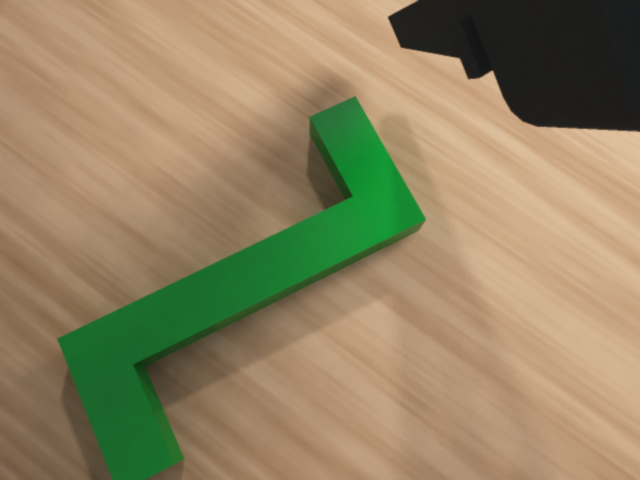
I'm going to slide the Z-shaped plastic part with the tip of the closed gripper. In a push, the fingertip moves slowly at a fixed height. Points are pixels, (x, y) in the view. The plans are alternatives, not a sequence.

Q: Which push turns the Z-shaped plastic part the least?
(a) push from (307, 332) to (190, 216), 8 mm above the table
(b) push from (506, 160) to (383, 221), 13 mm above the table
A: (b)

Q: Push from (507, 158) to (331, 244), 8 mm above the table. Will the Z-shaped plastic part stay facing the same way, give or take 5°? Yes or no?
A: Yes

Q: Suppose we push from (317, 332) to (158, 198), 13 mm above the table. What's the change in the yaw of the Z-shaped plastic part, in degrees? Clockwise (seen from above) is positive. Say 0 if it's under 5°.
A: -29

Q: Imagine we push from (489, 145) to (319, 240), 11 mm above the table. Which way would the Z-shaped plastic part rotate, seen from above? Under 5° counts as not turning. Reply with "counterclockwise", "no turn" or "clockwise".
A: no turn

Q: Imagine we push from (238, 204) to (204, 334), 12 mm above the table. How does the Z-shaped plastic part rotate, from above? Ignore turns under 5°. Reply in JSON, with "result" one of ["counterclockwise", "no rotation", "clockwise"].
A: {"result": "counterclockwise"}

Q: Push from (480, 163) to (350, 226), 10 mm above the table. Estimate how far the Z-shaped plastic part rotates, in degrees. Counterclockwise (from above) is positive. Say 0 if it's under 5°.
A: 0

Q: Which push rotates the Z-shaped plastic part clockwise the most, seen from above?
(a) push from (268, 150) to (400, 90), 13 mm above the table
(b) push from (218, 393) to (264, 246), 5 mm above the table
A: (a)
